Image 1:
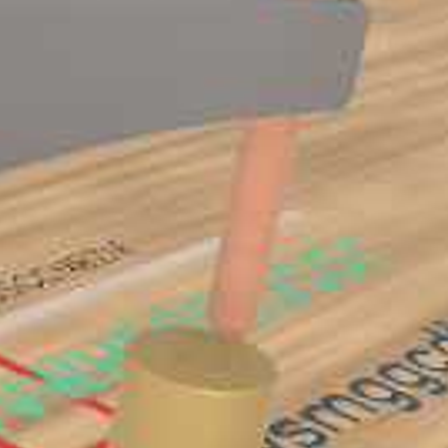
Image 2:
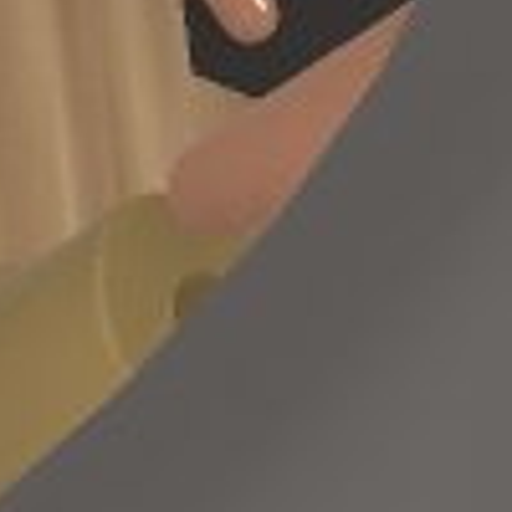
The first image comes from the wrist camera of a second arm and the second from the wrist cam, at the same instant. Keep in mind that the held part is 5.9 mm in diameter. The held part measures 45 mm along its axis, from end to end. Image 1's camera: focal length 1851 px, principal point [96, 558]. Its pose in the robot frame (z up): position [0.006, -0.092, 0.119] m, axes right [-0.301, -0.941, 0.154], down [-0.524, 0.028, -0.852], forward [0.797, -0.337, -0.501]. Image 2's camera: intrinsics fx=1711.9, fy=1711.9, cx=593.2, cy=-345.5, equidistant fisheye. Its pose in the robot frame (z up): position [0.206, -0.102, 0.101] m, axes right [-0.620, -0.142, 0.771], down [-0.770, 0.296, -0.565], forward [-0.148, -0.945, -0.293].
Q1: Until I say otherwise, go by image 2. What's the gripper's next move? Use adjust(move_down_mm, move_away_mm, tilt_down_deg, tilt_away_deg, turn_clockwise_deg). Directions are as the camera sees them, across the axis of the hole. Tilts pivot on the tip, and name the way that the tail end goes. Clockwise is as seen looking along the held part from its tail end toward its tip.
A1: adjust(6.6, -3.0, 0, 0, 0)
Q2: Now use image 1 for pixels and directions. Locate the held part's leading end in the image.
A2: [227, 336]
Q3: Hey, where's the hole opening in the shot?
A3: [201, 357]
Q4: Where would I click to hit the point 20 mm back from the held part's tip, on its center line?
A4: [262, 168]
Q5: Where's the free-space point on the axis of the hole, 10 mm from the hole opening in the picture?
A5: [218, 273]
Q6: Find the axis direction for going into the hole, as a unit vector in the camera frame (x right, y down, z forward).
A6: [-0.15, 0.85, 0.50]
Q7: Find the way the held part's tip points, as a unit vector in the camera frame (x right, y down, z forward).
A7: [-0.15, 0.85, 0.50]
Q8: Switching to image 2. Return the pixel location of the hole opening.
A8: [217, 324]
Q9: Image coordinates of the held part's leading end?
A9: [186, 208]
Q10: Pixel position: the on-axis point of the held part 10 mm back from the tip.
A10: [306, 133]
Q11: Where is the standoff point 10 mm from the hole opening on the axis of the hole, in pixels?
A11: [342, 255]
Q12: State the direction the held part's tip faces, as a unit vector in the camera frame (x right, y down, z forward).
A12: [-0.77, 0.56, 0.29]
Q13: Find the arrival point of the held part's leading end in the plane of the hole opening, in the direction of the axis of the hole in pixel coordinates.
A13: [184, 209]
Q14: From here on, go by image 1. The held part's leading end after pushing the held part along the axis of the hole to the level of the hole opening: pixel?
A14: [226, 337]
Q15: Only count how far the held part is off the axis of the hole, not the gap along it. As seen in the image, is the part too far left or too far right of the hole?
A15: Too far right
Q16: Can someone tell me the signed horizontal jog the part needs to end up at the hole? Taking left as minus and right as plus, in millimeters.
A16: -2 mm
